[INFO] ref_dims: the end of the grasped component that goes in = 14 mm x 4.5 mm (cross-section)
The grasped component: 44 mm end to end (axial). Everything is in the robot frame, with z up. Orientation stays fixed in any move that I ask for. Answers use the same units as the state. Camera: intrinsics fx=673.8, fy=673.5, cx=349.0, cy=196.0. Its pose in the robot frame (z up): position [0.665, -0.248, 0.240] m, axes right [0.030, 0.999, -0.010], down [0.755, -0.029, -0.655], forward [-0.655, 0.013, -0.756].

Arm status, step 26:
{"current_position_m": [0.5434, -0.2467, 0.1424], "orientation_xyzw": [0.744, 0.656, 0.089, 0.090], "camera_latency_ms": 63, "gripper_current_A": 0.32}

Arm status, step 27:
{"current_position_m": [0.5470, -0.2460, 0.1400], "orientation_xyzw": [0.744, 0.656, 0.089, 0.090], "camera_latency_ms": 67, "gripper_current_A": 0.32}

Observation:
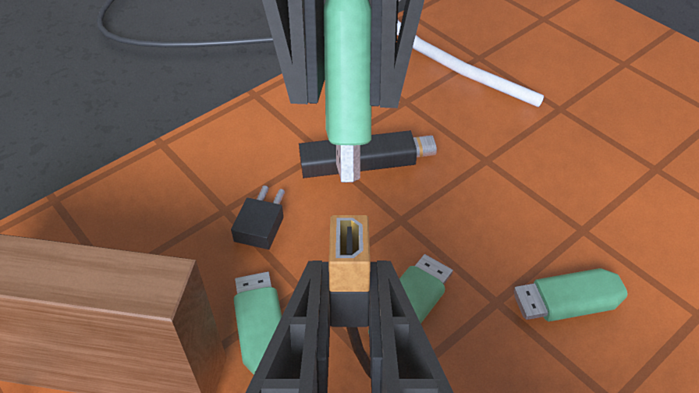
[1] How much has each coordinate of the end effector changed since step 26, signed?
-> [0.0036, 0.0007, -0.0024]

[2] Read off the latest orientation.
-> [0.744, 0.656, 0.089, 0.090]

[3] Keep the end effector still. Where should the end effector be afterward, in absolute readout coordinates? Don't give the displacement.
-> [0.5470, -0.2460, 0.1400]

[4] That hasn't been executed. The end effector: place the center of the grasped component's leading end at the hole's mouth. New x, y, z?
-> [0.5474, -0.2460, 0.1157]
